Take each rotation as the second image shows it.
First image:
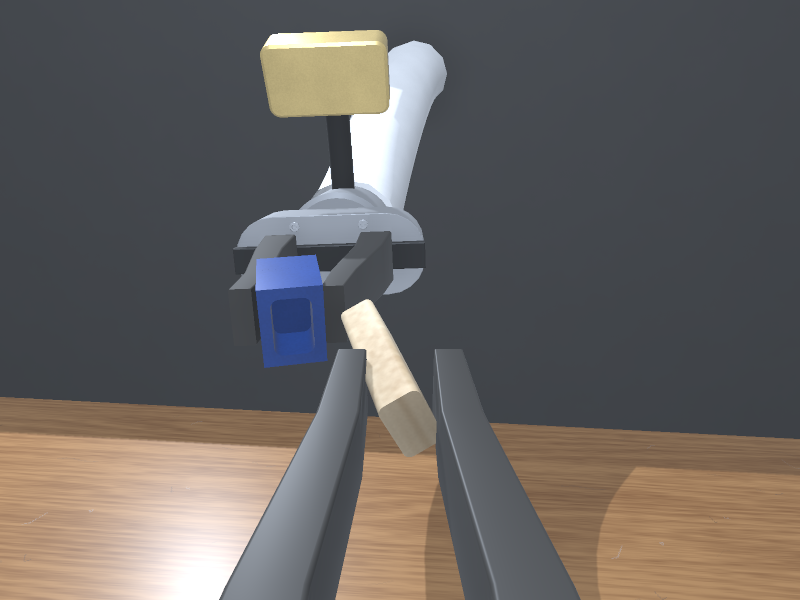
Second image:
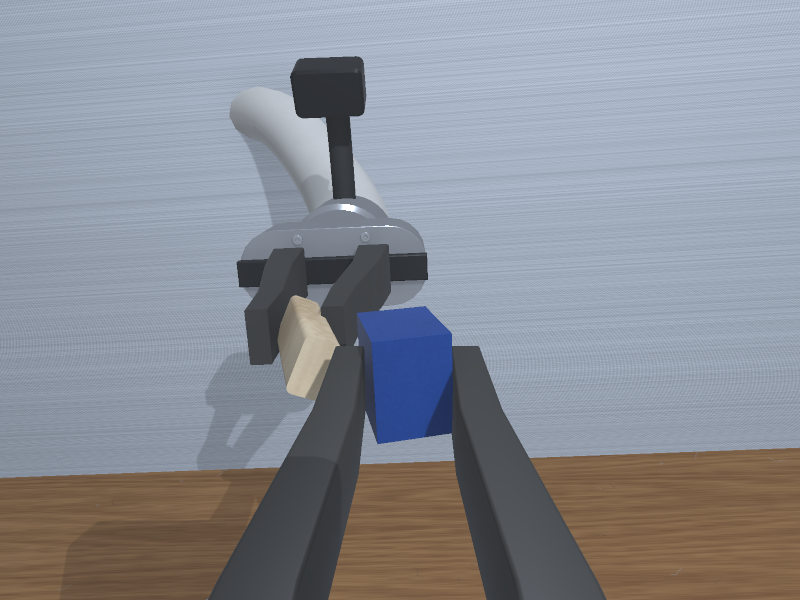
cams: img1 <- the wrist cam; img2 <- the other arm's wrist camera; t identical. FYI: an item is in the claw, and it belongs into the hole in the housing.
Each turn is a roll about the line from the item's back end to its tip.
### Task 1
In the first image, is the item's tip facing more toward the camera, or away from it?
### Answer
Away
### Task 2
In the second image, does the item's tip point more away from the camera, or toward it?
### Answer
Toward
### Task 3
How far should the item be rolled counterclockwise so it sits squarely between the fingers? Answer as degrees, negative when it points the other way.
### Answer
25.5
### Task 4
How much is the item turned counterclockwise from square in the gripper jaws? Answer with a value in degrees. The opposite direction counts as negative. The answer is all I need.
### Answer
-25.5
